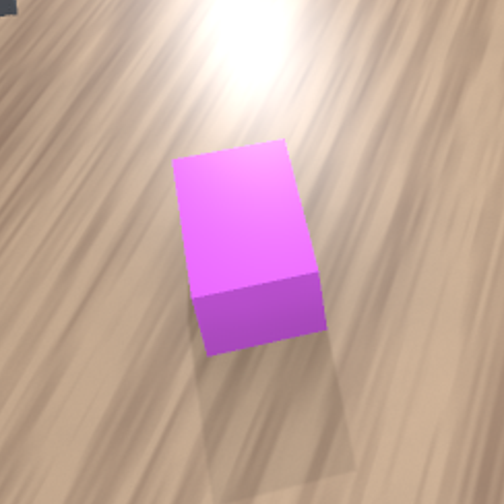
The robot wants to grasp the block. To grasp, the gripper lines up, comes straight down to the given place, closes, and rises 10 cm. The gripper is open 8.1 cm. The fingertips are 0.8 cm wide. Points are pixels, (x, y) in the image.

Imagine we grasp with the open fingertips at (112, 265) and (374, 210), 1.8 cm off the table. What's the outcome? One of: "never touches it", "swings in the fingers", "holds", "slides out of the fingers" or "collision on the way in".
holds
